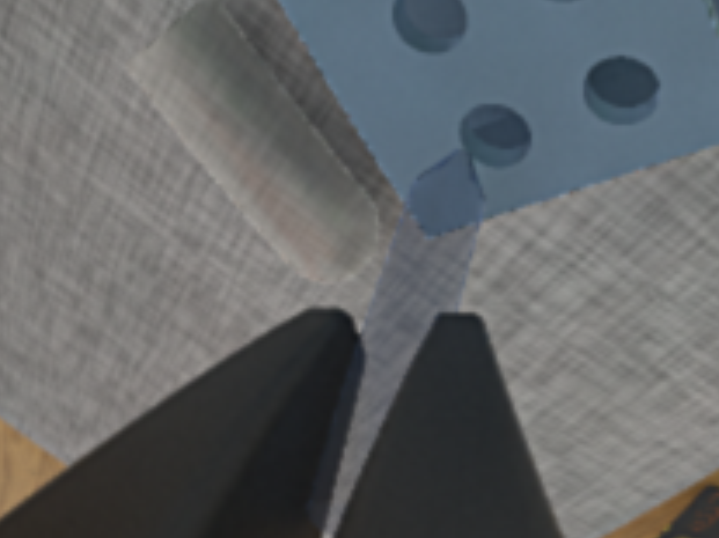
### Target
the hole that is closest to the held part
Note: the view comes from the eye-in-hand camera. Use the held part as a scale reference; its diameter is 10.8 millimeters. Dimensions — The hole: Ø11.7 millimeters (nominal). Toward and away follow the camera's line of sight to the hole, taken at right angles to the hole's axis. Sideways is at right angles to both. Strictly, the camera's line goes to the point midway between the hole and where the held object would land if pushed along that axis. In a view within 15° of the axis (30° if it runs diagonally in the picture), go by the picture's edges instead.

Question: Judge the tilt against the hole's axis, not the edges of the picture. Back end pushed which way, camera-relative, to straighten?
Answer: Toward the camera.
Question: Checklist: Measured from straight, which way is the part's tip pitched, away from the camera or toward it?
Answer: The tip is pitched 5° toward the camera.
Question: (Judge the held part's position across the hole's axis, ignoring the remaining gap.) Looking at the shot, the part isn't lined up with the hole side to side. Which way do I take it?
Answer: Right
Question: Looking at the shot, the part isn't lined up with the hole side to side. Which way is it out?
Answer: Left
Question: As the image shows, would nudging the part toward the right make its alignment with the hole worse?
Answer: No
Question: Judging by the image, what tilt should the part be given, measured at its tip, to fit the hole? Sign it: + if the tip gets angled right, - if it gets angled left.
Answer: 4°
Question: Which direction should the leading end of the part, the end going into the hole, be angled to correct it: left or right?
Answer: right
